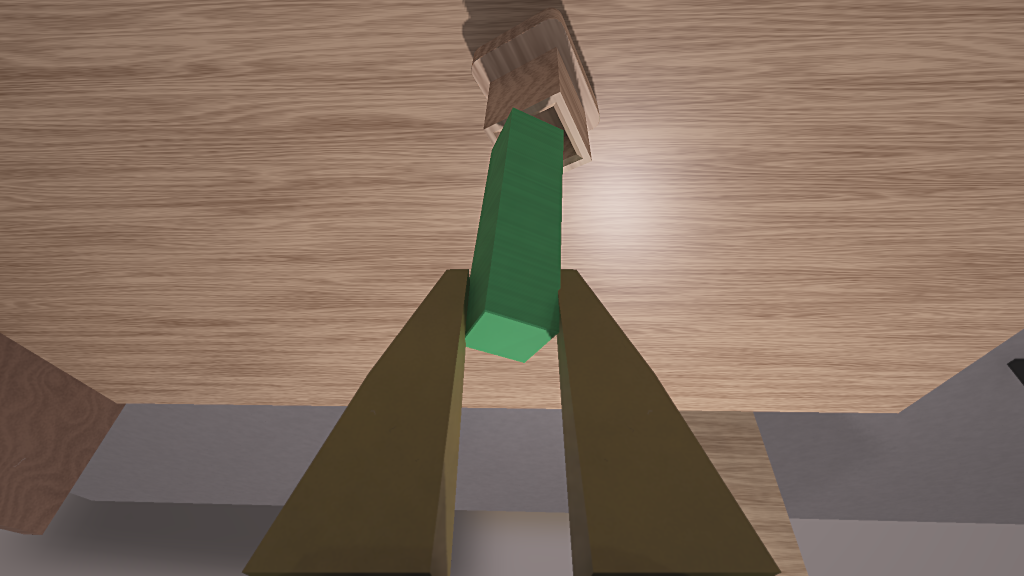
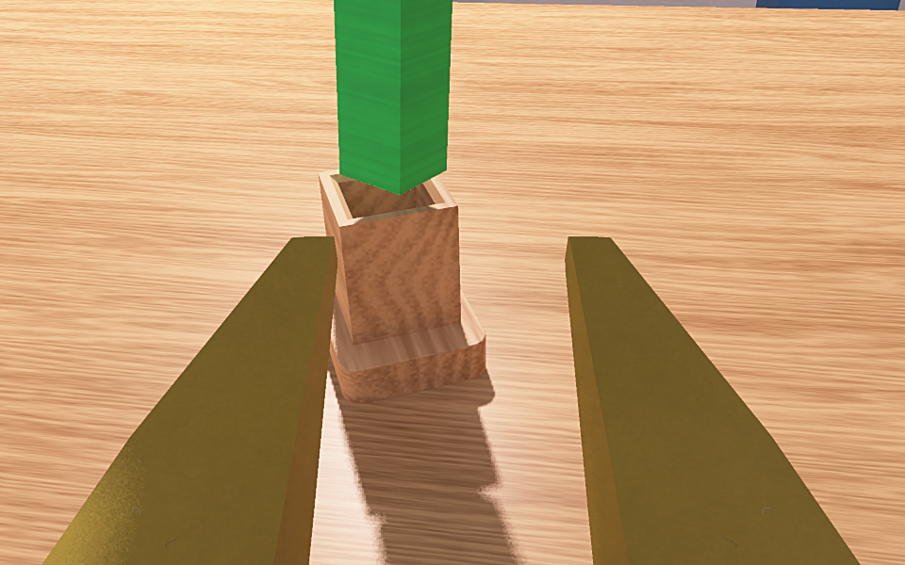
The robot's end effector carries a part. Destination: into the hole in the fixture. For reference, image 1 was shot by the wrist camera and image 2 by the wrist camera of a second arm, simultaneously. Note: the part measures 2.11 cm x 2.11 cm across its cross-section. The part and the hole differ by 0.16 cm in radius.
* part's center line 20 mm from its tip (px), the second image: (393, 103)
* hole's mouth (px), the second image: (385, 188)
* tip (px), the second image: (393, 173)
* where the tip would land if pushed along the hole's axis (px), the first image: (526, 126)
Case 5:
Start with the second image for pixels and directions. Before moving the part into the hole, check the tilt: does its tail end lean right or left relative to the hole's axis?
right
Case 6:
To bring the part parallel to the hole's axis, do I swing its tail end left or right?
left
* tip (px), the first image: (526, 140)
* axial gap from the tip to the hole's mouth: 10 mm
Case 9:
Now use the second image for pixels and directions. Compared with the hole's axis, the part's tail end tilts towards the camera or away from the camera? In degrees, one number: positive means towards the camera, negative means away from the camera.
-3.4
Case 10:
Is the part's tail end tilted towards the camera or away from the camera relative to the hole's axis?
away
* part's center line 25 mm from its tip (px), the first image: (522, 182)
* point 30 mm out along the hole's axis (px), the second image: (377, 91)
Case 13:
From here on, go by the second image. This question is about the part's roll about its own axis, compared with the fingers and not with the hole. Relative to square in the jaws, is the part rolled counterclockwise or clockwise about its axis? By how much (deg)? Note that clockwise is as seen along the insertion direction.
24.0° clockwise
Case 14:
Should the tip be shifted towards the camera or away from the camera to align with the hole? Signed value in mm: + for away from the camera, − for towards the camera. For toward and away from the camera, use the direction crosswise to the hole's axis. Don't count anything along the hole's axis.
+10
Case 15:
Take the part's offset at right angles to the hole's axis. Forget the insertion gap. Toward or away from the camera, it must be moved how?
Away from the camera
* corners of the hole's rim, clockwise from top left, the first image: (499, 134), (553, 108), (577, 156), (526, 178)
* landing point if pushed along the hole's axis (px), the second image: (395, 203)
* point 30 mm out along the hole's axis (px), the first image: (539, 190)
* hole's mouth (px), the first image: (539, 145)
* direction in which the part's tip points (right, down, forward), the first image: [0.08, -0.81, 0.58]
